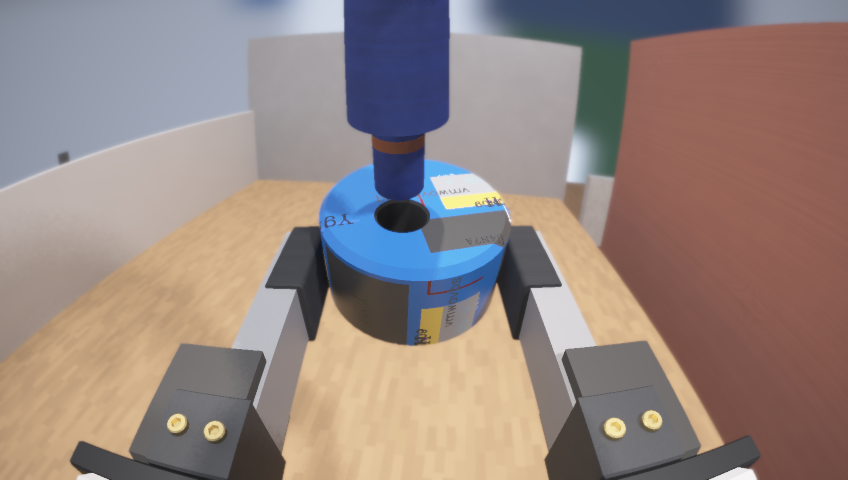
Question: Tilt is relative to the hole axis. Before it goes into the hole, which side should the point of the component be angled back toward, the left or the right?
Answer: It should be angled back toward the left.

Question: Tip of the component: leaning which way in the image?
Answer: Right

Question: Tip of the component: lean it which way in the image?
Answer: Left

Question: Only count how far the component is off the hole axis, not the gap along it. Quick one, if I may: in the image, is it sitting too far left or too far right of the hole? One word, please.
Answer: left

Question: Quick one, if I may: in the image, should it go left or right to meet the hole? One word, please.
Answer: right

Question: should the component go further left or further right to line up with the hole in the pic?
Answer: further right

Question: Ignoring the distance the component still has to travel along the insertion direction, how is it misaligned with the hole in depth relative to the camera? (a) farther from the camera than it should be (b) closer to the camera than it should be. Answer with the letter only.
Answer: a
